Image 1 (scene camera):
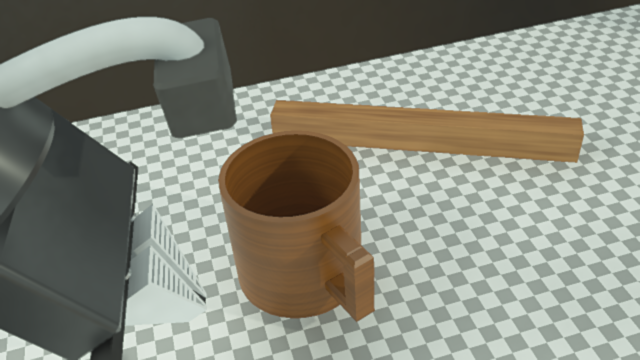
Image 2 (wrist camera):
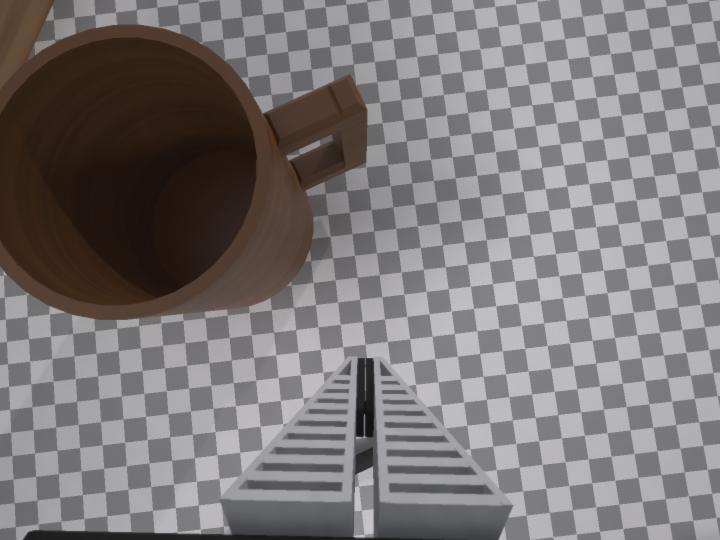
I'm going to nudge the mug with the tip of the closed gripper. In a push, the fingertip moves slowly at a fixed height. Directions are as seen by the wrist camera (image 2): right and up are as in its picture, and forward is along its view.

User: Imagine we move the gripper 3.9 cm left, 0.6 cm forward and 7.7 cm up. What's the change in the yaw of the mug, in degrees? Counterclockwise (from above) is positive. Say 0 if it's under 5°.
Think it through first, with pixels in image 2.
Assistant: The push goes from (365, 371) to (240, 122).
In image 2, it goes mostly up.
The center of mass is at (215, 202). Projected to the push's height, it's at (188, 186).
The push's line passes right of the center of mass.
Pushing up, right of the center of mass, turns it counterclockwise.
Answer: 30

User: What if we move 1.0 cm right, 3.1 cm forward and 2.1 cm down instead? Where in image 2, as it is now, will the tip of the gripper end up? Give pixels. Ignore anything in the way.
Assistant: (389, 402)

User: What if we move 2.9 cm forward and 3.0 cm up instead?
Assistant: (364, 271)

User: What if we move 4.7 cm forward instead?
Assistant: (363, 340)
